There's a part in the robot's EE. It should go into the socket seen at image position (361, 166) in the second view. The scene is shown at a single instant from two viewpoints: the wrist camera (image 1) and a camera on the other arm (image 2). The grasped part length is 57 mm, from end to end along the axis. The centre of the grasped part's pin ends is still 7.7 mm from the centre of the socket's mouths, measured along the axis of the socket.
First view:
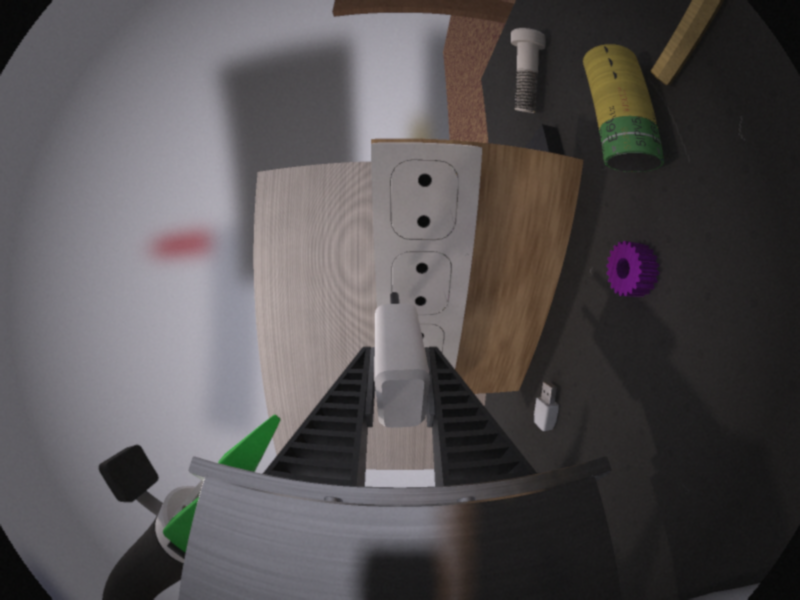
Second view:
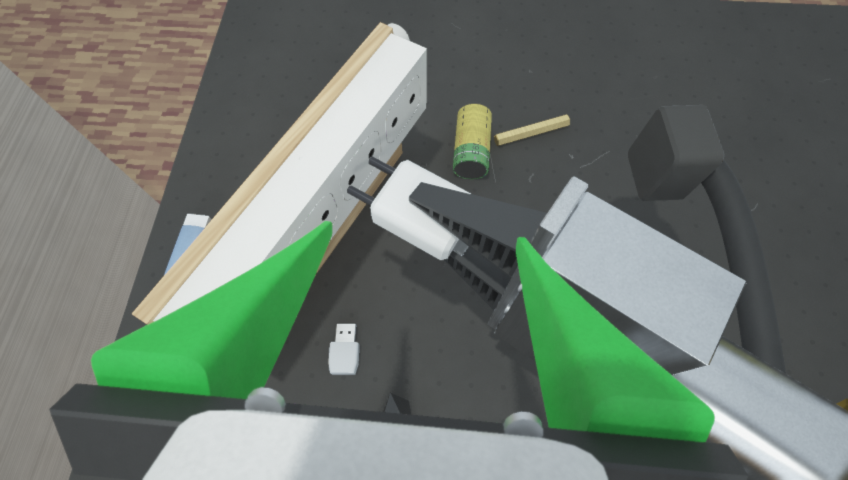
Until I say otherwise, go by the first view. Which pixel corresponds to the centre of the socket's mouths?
(421, 285)

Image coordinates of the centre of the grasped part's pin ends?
(394, 311)

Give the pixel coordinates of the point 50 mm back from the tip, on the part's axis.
(401, 389)

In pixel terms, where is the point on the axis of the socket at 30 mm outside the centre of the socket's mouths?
(425, 321)

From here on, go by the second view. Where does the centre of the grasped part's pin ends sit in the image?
(359, 174)

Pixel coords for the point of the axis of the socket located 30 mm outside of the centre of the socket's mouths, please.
(410, 191)

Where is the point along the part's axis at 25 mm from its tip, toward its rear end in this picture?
(403, 198)

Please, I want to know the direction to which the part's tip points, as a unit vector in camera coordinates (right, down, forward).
[-0.86, -0.48, 0.14]

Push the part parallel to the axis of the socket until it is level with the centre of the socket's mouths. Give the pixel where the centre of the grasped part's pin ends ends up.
(346, 167)

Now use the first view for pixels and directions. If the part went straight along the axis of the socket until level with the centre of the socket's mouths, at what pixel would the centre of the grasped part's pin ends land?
(394, 302)

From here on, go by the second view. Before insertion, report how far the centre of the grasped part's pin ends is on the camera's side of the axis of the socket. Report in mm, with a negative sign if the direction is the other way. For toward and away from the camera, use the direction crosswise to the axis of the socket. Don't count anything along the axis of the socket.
17

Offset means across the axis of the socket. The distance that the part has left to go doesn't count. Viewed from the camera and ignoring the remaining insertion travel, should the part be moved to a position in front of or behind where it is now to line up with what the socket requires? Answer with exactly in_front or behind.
behind

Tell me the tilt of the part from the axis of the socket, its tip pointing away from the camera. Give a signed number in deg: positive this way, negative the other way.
-3

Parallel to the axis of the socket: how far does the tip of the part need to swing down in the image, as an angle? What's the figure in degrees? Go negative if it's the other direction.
2

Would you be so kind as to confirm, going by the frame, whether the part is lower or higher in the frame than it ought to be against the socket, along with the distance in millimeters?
Lower, 4 mm

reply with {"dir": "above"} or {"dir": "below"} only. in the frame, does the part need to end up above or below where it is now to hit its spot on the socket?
{"dir": "above"}

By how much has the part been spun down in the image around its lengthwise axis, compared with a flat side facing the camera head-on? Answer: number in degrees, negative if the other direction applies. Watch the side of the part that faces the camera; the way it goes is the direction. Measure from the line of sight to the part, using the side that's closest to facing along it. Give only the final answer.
-24
